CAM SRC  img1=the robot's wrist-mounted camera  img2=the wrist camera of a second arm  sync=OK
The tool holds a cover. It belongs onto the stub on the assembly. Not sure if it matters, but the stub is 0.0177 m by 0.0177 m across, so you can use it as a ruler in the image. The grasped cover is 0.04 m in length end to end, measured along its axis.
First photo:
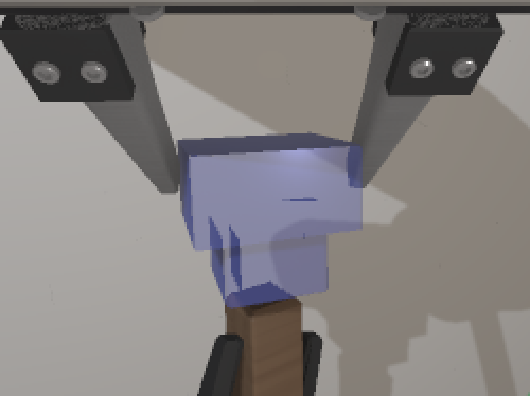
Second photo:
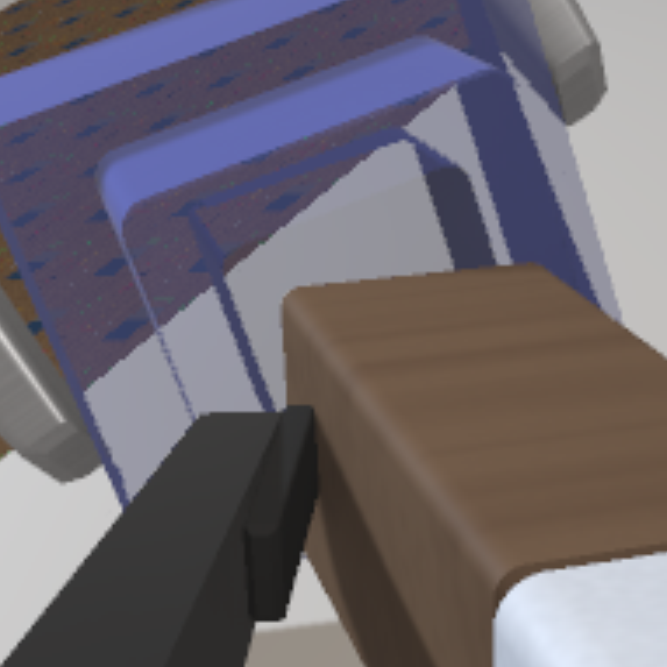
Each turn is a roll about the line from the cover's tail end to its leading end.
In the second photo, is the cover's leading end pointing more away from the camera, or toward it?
Toward
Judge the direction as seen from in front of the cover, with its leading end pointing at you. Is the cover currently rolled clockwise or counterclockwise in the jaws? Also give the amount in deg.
15 degrees clockwise
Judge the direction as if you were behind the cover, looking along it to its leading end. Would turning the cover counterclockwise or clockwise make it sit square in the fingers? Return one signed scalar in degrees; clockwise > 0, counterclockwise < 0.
15
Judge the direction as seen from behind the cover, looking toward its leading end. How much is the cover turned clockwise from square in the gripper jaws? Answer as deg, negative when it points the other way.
-15
